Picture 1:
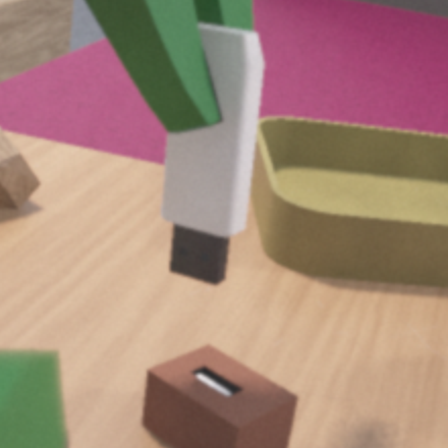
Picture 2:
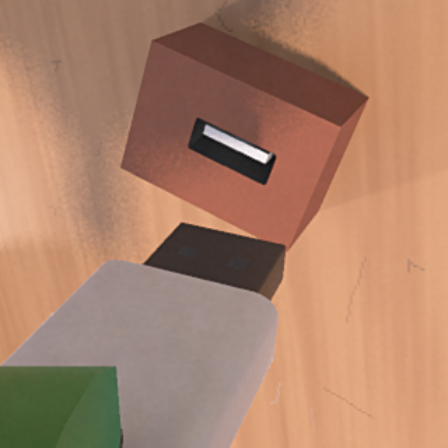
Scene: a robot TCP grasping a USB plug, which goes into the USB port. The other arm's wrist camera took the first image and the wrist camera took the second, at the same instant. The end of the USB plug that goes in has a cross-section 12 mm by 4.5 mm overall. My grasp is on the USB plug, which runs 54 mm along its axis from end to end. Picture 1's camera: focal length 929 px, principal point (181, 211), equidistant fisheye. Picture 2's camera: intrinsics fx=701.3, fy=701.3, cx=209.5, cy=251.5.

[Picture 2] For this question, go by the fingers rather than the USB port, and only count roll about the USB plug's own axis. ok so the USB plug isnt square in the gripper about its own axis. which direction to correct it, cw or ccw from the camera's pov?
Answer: ccw
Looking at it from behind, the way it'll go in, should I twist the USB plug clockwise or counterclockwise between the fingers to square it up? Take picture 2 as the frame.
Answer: counterclockwise
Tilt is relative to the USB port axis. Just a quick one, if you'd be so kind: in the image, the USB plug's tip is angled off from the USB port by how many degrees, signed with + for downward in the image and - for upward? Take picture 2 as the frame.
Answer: -3°
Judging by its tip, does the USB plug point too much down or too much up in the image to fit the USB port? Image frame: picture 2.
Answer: up
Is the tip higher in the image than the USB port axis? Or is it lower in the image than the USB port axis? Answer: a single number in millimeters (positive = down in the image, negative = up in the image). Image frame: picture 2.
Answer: 2.9
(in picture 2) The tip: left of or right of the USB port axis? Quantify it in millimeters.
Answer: 9.2 mm right
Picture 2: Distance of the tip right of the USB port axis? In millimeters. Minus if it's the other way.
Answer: 9.2
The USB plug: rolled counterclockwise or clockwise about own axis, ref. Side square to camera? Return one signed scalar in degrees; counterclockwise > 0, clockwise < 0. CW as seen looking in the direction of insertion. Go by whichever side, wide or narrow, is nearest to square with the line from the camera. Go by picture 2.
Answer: 28
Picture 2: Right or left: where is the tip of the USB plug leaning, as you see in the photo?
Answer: left
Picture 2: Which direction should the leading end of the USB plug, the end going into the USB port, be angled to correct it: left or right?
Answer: right
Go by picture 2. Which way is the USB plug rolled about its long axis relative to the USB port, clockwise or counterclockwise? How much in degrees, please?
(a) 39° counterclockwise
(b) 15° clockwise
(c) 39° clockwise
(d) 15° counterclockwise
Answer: d
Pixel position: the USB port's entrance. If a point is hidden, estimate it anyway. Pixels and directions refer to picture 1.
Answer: (216, 380)
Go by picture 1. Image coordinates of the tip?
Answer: (196, 276)
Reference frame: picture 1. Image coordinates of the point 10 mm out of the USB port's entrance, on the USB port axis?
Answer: (222, 341)
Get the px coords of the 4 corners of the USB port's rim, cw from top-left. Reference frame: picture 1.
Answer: (189, 371), (204, 365), (244, 389), (229, 396)
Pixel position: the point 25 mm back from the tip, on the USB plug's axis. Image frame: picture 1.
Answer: (208, 165)
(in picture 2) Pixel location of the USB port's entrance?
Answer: (231, 151)
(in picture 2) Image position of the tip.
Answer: (231, 250)
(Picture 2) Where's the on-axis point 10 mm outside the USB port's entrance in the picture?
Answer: (199, 176)
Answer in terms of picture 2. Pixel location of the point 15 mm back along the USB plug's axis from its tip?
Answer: (174, 328)
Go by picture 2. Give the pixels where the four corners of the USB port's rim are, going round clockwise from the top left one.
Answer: (196, 116), (277, 155), (265, 186), (187, 147)
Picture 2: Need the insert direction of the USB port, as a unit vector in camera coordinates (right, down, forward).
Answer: [0.41, -0.42, 0.81]
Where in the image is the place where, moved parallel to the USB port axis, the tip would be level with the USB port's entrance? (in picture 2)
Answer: (295, 181)
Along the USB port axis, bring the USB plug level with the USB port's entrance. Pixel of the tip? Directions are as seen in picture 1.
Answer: (185, 361)
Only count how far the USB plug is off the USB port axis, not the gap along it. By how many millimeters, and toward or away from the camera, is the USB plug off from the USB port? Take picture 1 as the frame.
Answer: 6.2 mm away from the camera.
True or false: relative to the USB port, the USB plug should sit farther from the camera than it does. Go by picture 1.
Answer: False
